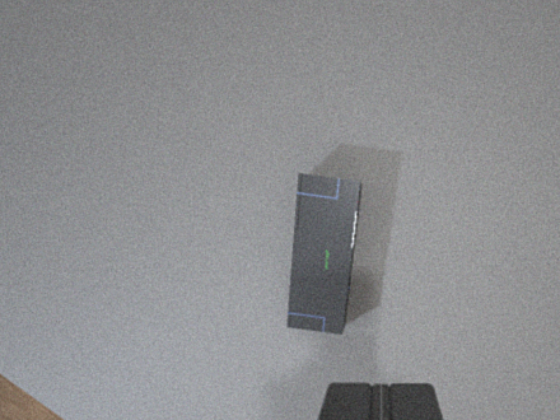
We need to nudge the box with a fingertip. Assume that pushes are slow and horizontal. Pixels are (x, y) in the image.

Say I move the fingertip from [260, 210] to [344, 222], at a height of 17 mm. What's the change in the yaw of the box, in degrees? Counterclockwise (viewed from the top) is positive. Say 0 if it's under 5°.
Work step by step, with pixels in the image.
In the image, it goes mostly right.
The center of mass is at [324, 256].
The push's line passes above the center of mass.
Pushing right, above the center of mass, turns it clockwise.
Answer: -41
